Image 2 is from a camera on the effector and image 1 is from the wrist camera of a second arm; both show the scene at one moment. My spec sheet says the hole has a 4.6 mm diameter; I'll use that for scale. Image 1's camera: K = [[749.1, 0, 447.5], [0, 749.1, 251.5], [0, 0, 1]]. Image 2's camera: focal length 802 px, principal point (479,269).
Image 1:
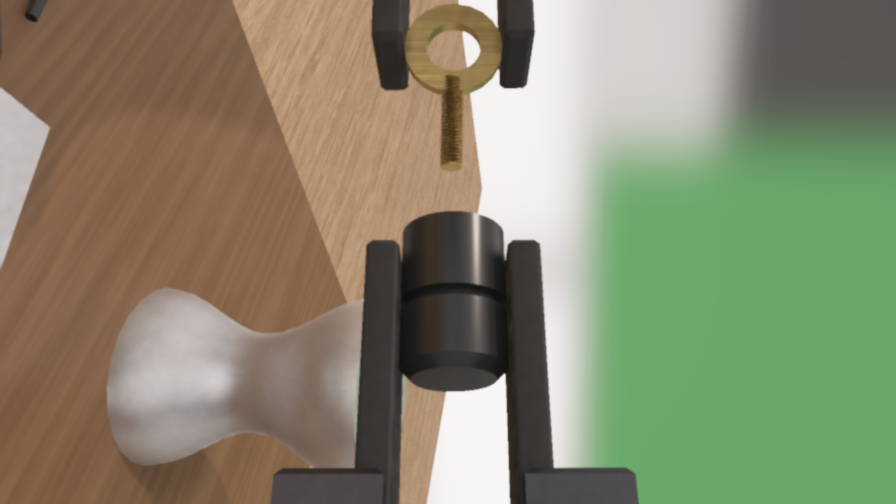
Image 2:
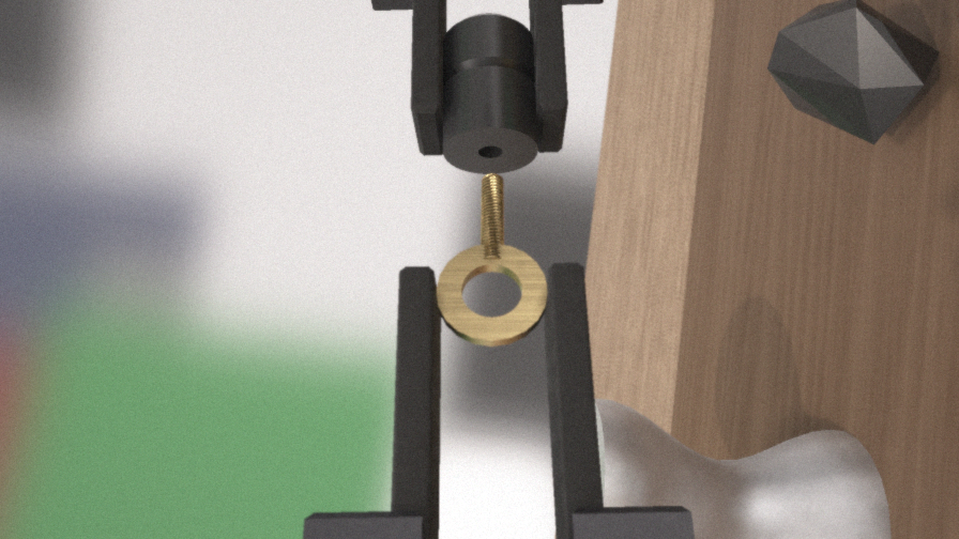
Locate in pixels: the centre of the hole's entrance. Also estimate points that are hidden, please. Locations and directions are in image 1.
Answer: (453,235)
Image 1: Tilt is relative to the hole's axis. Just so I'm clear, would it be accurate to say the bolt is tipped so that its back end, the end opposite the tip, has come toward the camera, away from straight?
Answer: Yes
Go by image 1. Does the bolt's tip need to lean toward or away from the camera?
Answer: It needs to lean toward the camera.
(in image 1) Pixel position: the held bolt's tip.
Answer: (451,167)
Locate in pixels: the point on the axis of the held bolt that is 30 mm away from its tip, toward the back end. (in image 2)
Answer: (491,333)
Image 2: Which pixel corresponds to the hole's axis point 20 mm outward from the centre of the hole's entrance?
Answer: (492,250)
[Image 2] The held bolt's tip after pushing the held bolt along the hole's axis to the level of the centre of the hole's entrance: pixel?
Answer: (491,132)
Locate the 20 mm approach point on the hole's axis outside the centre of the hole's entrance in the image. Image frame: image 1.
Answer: (452,141)
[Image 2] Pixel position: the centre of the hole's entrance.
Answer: (490,152)
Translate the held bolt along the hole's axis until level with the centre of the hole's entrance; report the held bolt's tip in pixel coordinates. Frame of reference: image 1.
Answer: (451,215)
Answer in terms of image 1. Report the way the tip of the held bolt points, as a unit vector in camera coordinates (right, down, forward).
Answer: [-0.02, 0.96, -0.27]
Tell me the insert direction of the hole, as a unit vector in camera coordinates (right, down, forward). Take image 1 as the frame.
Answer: [0.00, 0.90, -0.44]
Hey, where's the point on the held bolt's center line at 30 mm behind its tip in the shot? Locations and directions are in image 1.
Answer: (454,16)
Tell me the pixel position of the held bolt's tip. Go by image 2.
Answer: (492,179)
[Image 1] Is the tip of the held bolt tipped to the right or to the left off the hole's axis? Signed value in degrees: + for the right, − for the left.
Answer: -1
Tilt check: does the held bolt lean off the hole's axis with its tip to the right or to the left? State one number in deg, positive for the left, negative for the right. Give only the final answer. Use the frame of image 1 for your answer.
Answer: +1
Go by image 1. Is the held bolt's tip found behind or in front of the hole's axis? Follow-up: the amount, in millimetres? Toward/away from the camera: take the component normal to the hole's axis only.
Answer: in front, 7.3 mm
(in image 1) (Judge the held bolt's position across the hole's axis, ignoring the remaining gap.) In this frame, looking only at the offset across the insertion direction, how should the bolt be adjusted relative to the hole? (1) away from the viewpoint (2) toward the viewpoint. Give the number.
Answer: 1
